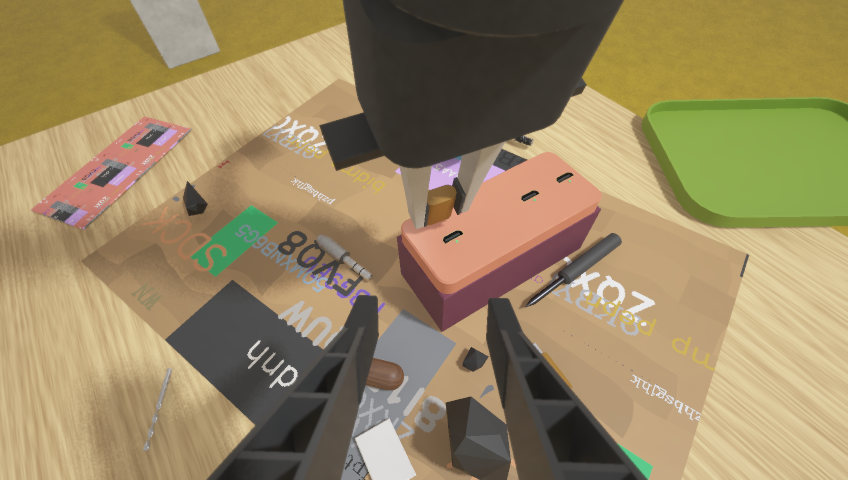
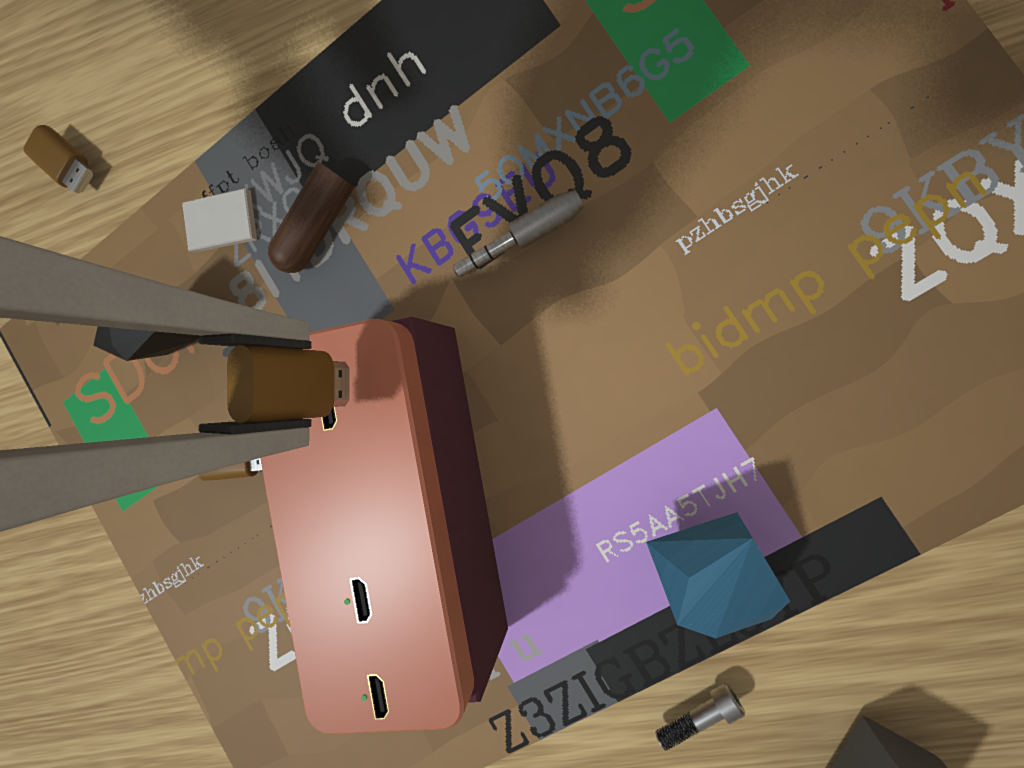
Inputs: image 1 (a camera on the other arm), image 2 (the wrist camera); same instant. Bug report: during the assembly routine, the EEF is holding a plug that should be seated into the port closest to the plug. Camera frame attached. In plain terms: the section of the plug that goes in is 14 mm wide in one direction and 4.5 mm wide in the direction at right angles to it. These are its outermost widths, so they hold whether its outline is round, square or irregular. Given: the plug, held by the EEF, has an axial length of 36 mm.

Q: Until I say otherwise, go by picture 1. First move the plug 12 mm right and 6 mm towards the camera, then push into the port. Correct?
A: No. Tilt the plug's back end 4° left and 13° away from the camera, pivoting on its tip. Twist it 10° counterclockwise, as seen from its back end. Then make that move, and guide it straight in.
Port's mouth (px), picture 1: (452, 236)
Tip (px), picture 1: (435, 221)
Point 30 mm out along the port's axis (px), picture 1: (454, 205)
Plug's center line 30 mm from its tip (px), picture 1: (439, 199)
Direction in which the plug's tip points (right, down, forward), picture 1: [-0.04, 0.36, 0.93]
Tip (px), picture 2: (344, 384)
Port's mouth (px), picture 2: (327, 407)
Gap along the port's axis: 7 mm
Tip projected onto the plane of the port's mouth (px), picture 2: (355, 383)
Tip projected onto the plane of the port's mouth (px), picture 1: (434, 228)
